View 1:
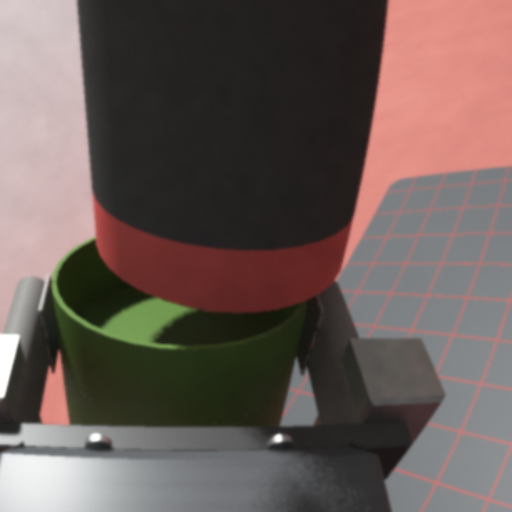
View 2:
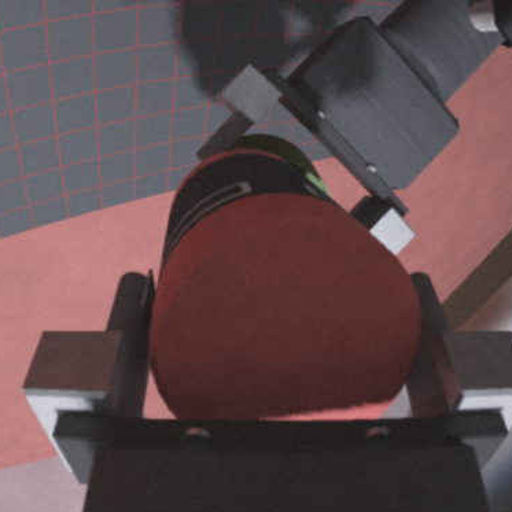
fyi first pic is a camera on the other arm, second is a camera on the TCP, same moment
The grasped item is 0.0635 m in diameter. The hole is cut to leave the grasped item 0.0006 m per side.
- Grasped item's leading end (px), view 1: (220, 239)
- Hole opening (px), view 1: (180, 272)
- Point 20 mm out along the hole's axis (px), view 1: (182, 199)
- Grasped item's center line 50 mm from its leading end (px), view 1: (231, 42)
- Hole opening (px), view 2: (263, 227)
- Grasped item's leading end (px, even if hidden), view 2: (243, 221)
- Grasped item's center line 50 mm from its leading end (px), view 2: (258, 261)
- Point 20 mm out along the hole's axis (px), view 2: (265, 244)
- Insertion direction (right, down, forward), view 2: [0.04, -0.54, 0.84]
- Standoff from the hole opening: 8.6 mm
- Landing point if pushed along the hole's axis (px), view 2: (243, 215)
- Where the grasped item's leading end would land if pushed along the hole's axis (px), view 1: (218, 269)
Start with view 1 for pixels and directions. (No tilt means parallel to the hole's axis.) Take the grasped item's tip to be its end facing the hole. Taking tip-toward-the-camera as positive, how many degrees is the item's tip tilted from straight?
-7 degrees
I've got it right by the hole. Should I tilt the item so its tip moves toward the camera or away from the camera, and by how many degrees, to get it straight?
Tip toward the camera, 7°
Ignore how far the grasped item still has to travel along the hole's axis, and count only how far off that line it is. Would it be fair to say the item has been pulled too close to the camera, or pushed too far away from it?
pushed
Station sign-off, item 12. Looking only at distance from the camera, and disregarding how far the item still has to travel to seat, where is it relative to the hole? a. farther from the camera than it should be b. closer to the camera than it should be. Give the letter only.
a
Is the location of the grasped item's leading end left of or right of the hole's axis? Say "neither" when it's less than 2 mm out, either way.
Right
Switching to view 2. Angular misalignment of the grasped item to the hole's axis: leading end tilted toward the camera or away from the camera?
Away
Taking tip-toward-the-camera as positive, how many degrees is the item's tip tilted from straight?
-4 degrees
